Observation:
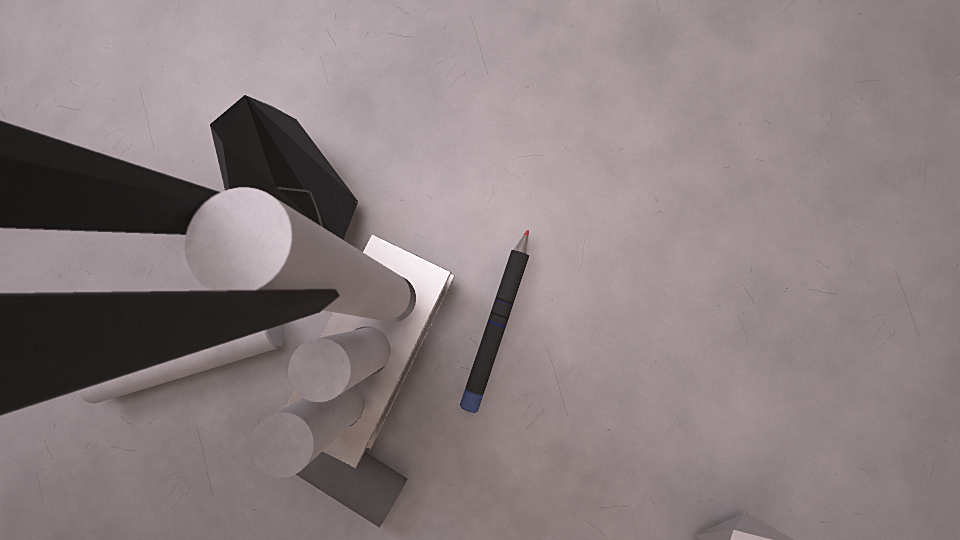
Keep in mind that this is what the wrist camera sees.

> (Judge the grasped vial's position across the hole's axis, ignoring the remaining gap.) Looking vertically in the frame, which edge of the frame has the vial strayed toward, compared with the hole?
The top edge
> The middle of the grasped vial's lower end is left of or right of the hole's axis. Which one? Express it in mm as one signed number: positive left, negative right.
-1.6
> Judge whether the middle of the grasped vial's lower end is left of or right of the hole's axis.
Right
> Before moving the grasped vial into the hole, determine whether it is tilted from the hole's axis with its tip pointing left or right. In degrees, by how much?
2.7° right
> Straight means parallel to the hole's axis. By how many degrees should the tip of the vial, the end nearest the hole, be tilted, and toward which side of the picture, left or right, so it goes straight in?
2.7° to the left
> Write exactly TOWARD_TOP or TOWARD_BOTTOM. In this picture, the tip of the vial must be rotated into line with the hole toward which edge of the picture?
TOWARD_TOP
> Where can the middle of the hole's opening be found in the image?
(392, 298)
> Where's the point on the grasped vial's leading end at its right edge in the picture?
(408, 295)
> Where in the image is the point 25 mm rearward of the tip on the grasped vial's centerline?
(370, 289)
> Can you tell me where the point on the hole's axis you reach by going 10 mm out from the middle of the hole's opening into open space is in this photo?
(387, 298)
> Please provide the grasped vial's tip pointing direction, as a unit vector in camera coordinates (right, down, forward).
[0.06, 0.16, 0.99]
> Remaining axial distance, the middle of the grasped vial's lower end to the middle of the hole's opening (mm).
Can't tell exactly from nearly end-on: roughly 9 to 32 mm. A side view would help.
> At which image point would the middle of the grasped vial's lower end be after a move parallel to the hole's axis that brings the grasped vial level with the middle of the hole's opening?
(395, 296)
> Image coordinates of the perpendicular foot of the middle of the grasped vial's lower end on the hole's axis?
(383, 298)
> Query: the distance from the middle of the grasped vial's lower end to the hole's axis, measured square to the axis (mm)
1.9
